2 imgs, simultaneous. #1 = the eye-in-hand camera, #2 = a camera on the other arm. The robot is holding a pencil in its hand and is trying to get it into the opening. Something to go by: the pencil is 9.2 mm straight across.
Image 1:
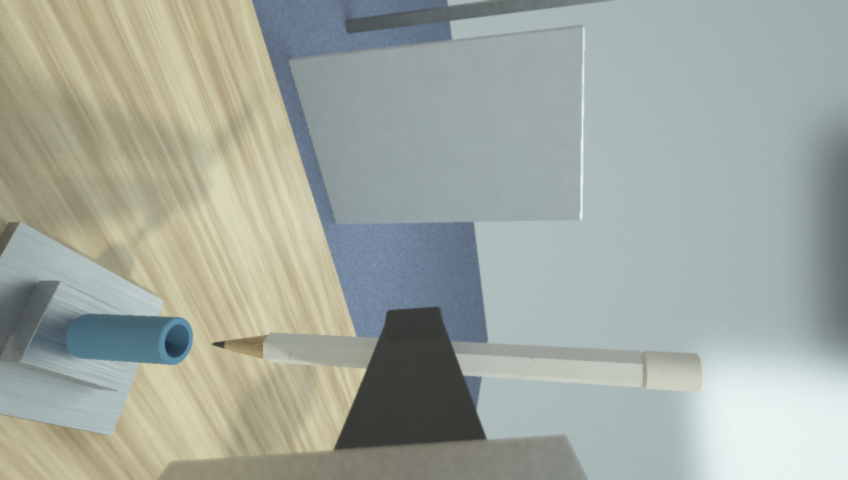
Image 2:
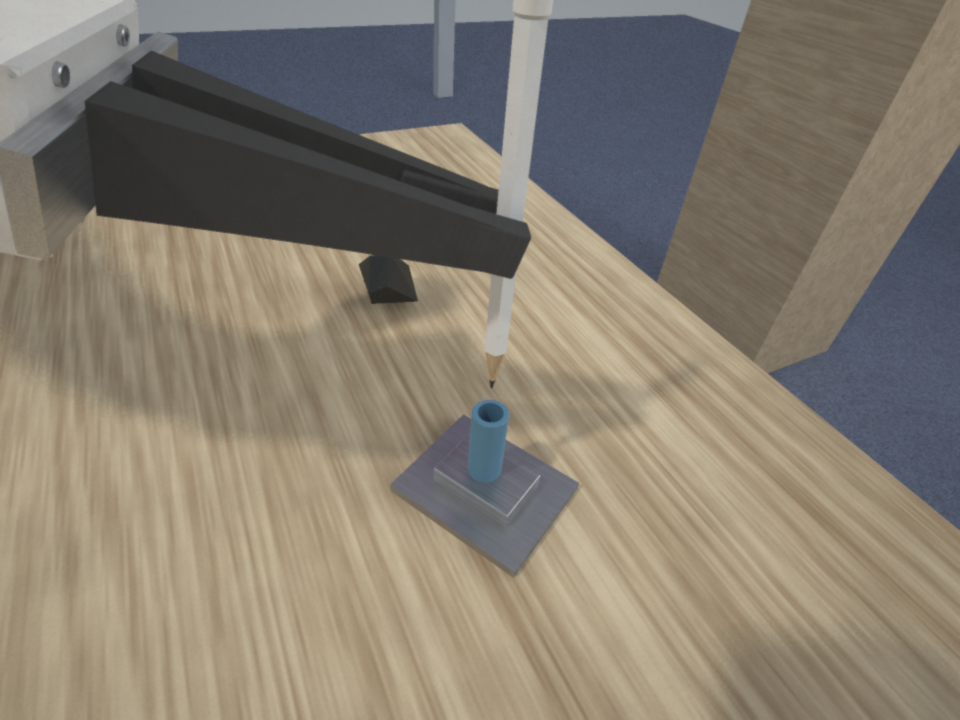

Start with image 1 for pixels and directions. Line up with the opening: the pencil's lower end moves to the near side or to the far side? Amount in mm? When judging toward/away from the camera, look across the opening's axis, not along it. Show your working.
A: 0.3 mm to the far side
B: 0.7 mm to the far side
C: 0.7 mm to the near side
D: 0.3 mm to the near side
Image 1: leading end at [213, 343], opening at [177, 340]
Image 2: leading end at [491, 387], opening at [490, 412]
Let g be the gap along the axis, d the offset away from image 1's camera, and s the offset downward in image 1
s ≈ 0.3 mm
In image 1 it looks 10.3 mm out along the axis: 0.76 g + 0.65 d = 10.3
In image 2 it looks -0.8 mm across the axis (right is positive): 0.97 d - 0.26 s = -0.8
Solving: g = 14.2 mm, d = -0.7 mm
So: B
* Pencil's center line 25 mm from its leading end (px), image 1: [283, 348]
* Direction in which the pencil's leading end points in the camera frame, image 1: [-0.96, 0.01, 0.27]
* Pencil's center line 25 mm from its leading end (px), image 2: [496, 338]
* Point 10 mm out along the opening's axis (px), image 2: [492, 395]
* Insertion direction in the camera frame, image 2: [-0.06, 0.74, 0.67]
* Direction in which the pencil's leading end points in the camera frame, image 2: [-0.06, 0.74, 0.67]
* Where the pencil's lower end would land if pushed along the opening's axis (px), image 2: [488, 412]
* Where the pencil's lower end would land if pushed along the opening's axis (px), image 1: [175, 341]
